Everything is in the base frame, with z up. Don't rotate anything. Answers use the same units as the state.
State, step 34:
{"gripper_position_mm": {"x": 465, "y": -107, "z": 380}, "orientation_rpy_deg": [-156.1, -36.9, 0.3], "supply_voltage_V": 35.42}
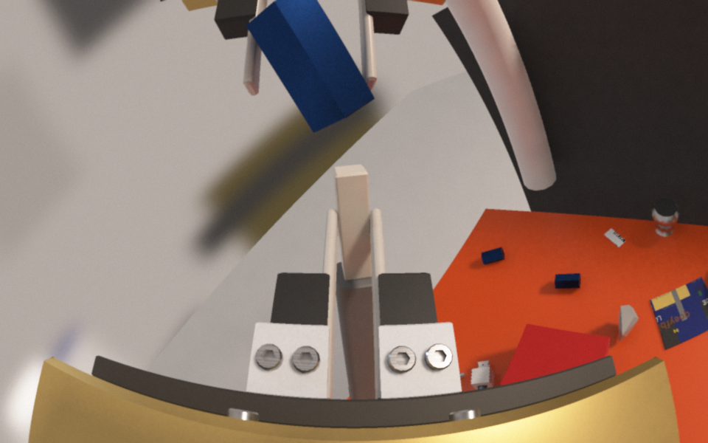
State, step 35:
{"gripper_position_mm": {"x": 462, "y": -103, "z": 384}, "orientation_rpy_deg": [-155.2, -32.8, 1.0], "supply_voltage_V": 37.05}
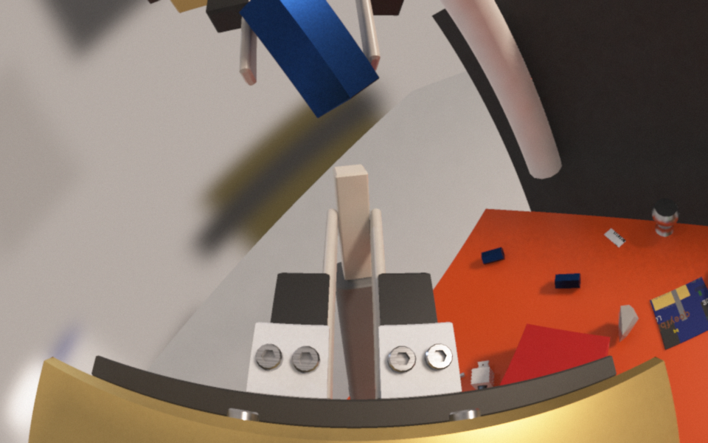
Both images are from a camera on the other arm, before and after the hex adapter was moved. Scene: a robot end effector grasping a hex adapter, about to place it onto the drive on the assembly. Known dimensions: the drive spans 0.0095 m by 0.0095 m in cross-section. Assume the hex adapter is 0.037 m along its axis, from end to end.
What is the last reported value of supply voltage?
37.05 V
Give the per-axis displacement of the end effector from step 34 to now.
{"x": -3, "y": 4, "z": 4}
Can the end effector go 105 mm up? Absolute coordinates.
{"x": 462, "y": -103, "z": 489}
